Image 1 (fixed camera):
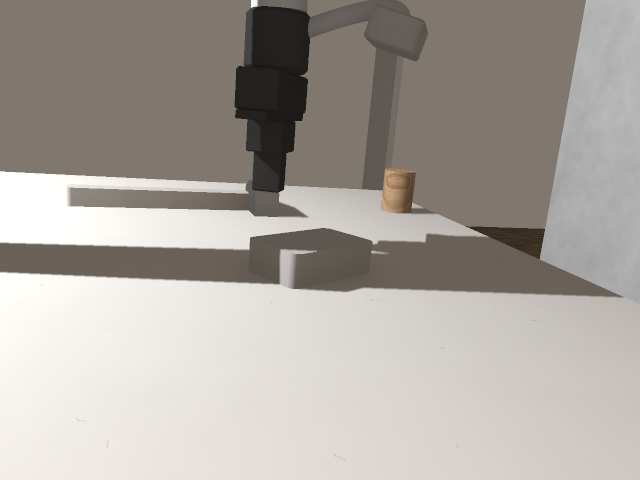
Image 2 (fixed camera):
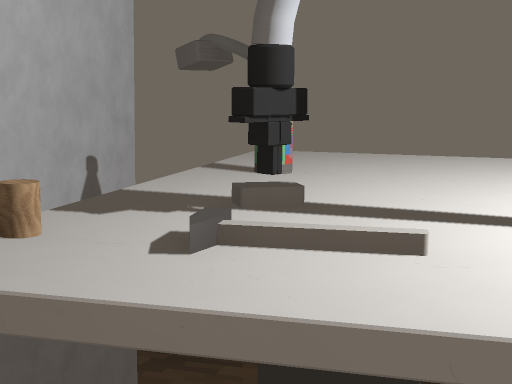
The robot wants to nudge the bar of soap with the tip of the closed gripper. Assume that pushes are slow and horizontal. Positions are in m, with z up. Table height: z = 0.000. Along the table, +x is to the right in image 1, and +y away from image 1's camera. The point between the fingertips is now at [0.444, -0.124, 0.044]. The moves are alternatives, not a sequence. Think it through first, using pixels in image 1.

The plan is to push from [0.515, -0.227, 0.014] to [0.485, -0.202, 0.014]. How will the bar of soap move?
Center of mass: [311, 255]
Path: [362, 270] to [315, 256]
Looking along the push, its line passes 0.007 m left of the center of mass.
Pushing on the left turns it clockwise.
Answer: It slides, and turns clockwise by about 15° (seen from above).

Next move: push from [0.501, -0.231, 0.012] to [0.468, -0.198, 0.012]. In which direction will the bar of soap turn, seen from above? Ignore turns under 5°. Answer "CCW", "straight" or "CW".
Center of mass: [311, 255]
Path: [340, 272] to [290, 254]
Looking along the push, its line passes 0.015 m left of the center of mass.
Pushing on the left turns it clockwise.
Answer: CW
